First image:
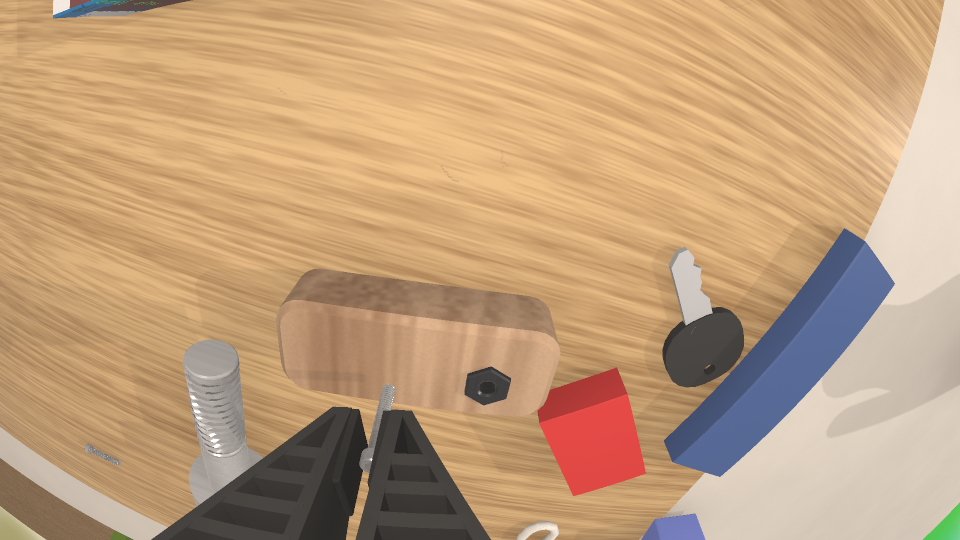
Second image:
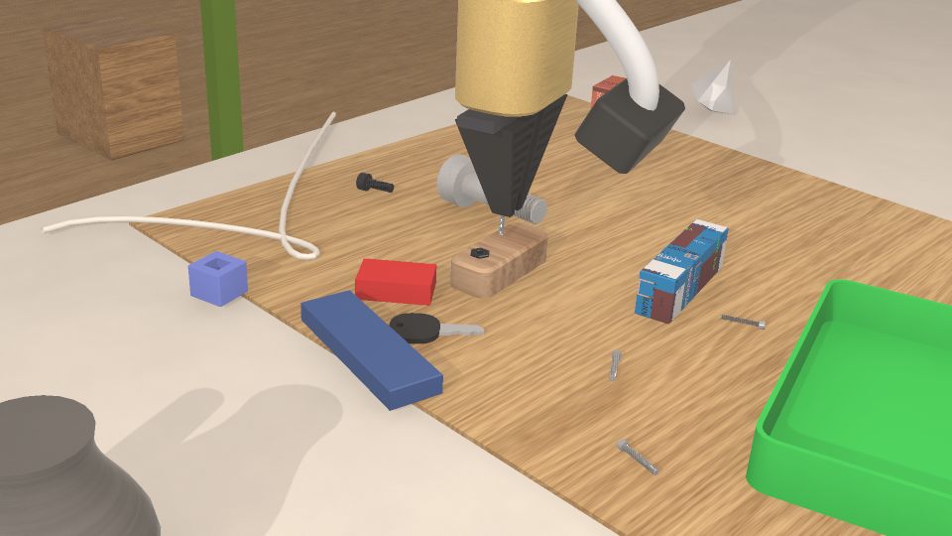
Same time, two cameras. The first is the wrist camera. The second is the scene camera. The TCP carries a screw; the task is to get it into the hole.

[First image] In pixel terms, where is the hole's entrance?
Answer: [487, 389]
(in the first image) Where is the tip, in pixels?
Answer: [389, 388]
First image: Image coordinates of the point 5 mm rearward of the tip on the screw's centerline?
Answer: [385, 403]
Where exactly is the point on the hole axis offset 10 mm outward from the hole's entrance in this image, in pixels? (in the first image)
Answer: [488, 420]
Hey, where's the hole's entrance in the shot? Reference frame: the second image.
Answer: [480, 251]
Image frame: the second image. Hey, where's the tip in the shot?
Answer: [501, 233]
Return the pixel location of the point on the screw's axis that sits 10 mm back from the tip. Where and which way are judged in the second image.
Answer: [502, 217]
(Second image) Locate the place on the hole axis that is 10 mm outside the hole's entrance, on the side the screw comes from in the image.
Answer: [480, 235]
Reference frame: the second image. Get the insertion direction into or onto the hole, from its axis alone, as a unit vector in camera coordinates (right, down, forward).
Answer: [-0.05, 0.89, 0.46]
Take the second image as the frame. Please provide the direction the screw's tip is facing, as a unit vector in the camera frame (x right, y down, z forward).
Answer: [-0.05, 0.89, 0.46]
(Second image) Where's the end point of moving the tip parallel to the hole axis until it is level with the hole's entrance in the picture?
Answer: [500, 237]
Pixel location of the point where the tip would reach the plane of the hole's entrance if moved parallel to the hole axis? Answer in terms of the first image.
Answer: [390, 382]
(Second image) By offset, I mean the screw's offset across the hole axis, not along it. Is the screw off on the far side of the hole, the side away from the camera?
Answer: Yes
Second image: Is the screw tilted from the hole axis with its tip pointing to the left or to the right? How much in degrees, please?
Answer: 0 deg
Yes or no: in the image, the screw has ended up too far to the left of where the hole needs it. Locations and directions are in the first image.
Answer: Yes
